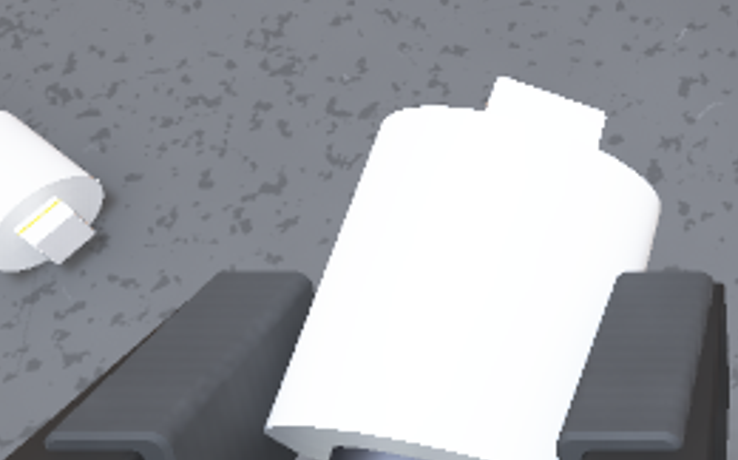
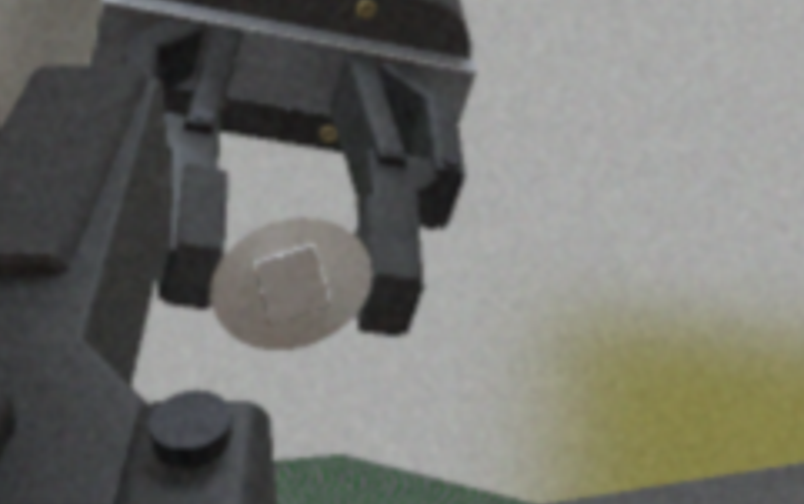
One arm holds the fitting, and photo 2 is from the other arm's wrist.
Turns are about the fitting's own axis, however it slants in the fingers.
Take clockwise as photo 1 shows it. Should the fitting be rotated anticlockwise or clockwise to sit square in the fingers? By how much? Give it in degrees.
Anticlockwise, 26°
